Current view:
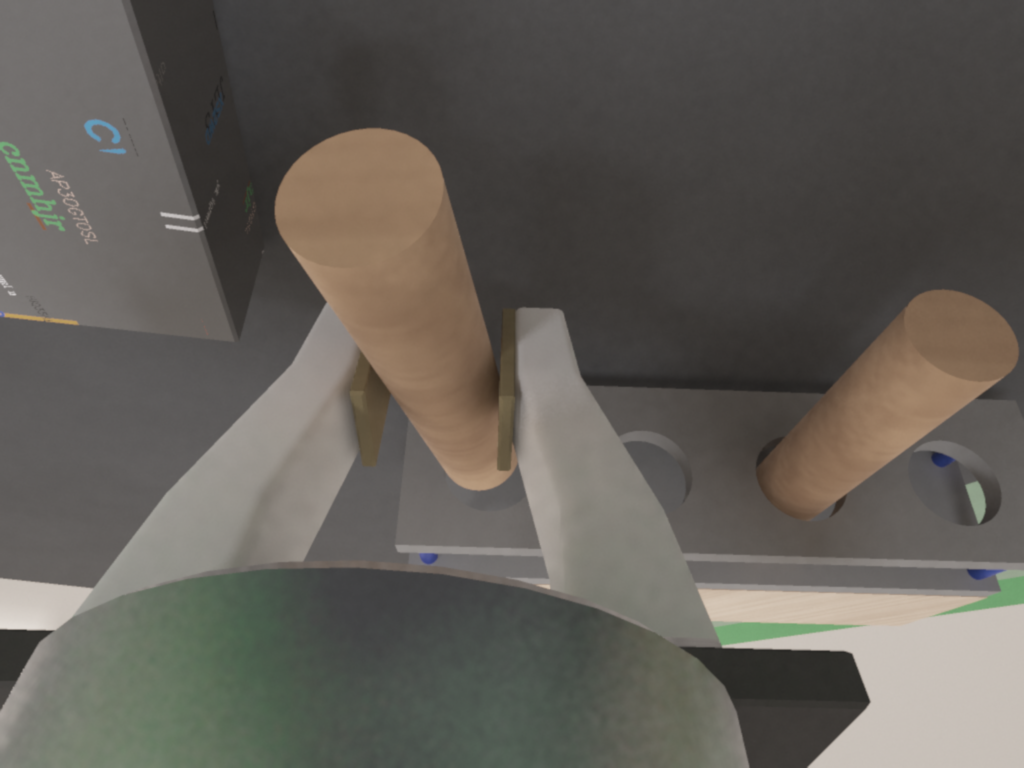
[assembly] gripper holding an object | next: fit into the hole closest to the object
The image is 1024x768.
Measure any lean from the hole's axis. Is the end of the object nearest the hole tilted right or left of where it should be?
right
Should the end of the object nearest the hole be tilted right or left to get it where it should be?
left
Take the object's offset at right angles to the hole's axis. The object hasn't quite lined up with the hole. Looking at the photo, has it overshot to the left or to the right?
It has overshot to the left.
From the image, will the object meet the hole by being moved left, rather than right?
No
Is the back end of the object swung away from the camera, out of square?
No
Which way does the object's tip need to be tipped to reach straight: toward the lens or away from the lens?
Toward the lens, by 6°.
